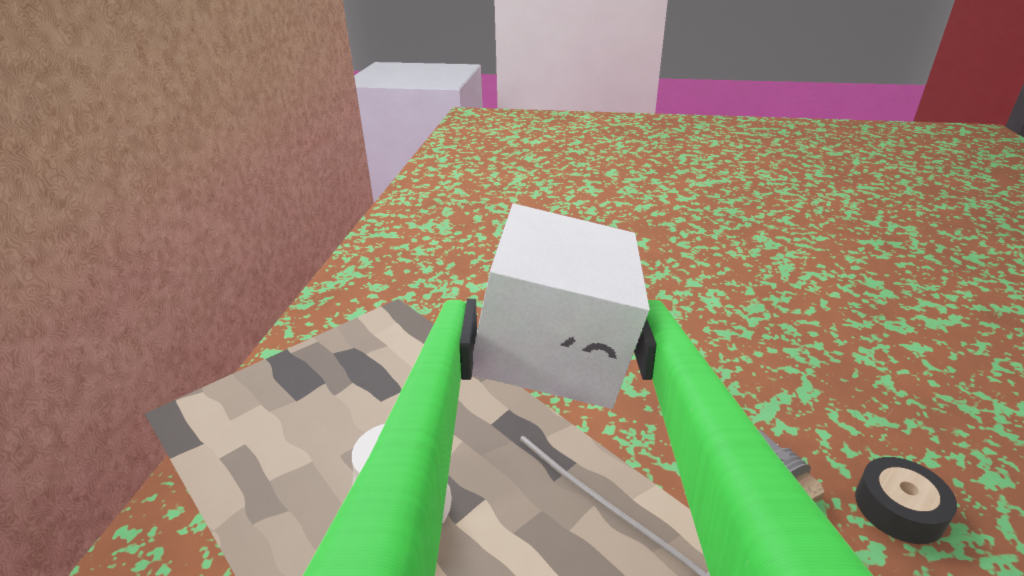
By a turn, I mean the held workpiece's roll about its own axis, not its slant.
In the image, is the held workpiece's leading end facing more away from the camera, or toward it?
Away
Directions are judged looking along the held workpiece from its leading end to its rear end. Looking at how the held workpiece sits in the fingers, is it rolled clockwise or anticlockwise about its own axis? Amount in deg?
Anticlockwise, 12°
